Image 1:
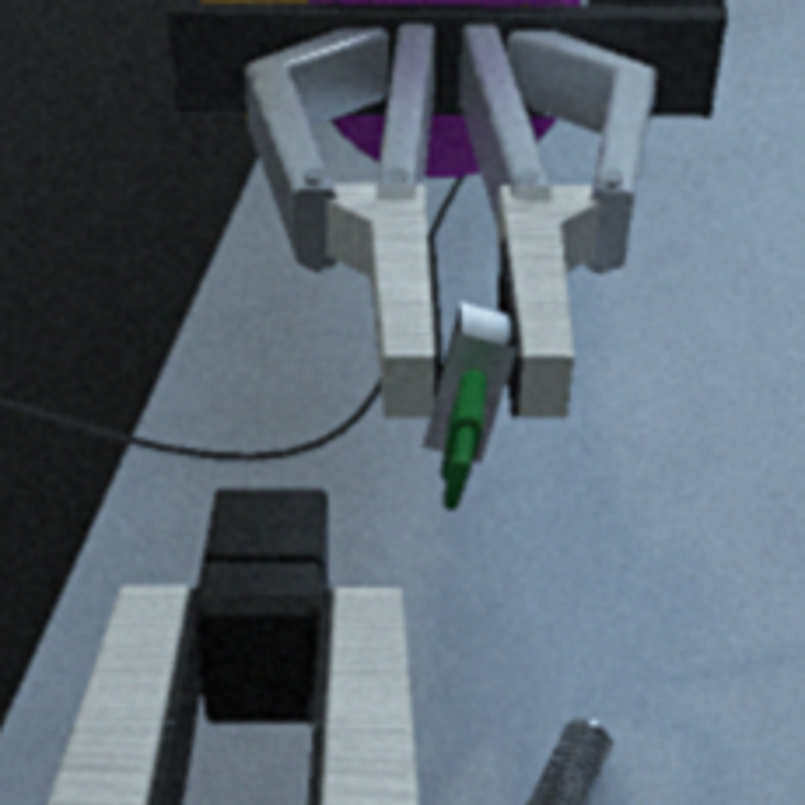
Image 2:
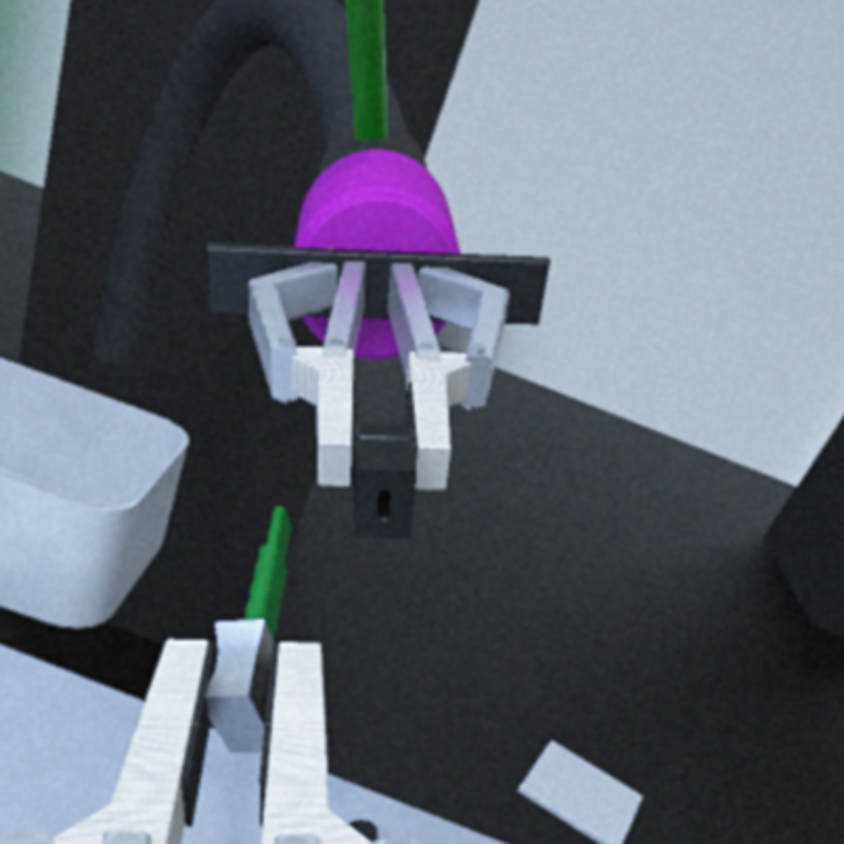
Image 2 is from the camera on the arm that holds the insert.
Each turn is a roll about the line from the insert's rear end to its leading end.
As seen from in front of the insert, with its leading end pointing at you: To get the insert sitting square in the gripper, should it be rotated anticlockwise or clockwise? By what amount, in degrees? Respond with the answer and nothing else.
Anticlockwise, 14 deg
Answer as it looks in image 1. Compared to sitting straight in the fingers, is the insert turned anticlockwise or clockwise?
Clockwise
